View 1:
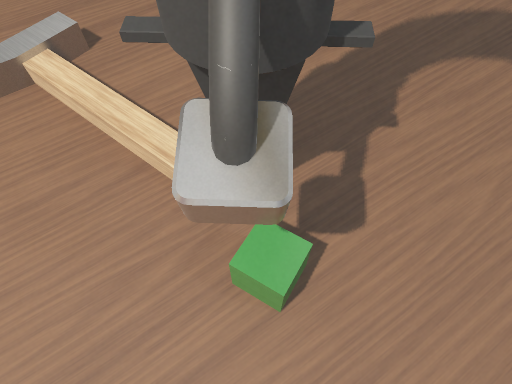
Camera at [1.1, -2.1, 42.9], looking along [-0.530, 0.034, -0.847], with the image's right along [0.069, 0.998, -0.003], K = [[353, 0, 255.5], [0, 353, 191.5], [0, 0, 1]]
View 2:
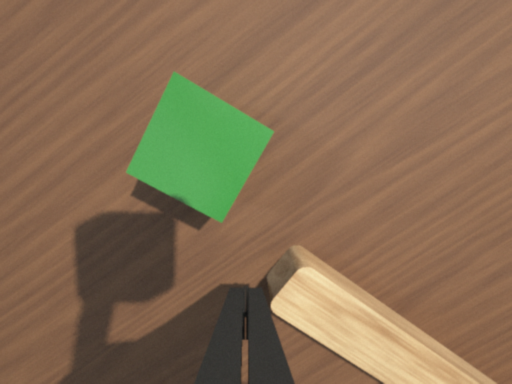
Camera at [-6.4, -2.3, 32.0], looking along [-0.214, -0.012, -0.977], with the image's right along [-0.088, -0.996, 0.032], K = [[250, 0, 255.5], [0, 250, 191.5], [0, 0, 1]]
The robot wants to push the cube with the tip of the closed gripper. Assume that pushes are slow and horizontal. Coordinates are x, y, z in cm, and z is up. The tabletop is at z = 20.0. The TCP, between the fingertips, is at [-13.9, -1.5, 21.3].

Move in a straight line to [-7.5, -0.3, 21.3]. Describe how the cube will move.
It slides along with almost no turn.

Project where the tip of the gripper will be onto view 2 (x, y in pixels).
[203, 168]
